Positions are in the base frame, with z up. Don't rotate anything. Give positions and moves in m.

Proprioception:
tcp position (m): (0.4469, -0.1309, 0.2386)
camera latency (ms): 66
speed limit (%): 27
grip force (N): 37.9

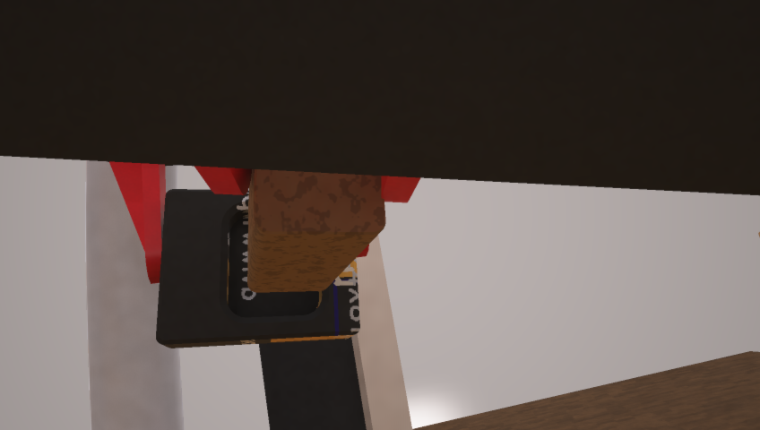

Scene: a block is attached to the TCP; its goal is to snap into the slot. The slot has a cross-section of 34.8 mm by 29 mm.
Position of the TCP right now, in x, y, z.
(0.4469, -0.1309, 0.2386)
